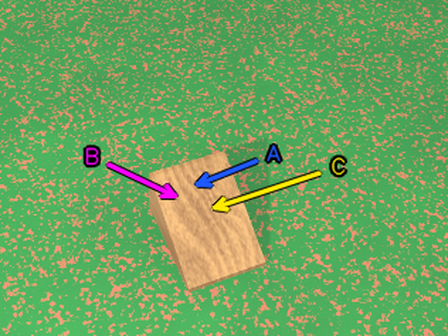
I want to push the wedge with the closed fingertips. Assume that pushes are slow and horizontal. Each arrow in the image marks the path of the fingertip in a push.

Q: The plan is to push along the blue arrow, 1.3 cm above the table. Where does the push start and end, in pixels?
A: From [256, 161] to [198, 184]

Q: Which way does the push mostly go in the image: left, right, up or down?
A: left

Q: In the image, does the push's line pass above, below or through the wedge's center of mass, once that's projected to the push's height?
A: Above it

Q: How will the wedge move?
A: It slides, and turns counterclockwise by about 35° (seen from above).
